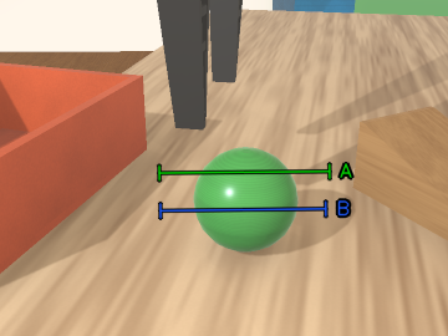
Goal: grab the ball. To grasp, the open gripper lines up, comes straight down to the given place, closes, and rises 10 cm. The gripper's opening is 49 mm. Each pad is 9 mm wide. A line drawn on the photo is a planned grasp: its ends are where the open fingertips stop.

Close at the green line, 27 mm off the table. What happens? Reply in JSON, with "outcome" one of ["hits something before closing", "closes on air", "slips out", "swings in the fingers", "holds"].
{"outcome": "slips out"}
